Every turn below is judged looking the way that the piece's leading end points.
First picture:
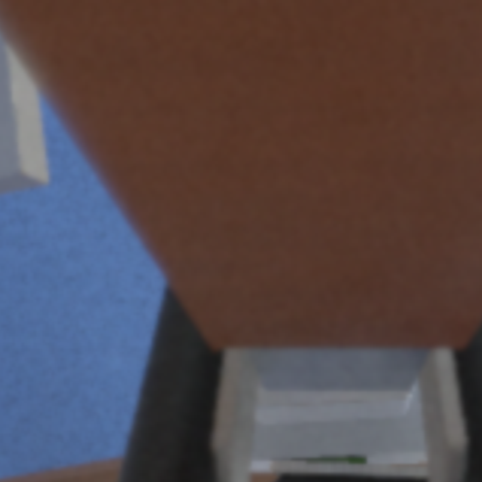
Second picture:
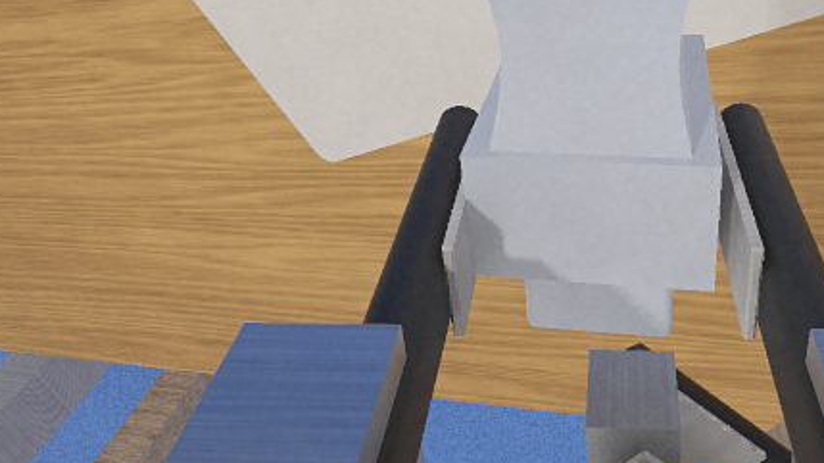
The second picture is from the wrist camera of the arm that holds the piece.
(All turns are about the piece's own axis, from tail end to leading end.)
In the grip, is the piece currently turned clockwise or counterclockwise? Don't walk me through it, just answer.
clockwise

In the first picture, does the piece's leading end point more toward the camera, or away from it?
toward
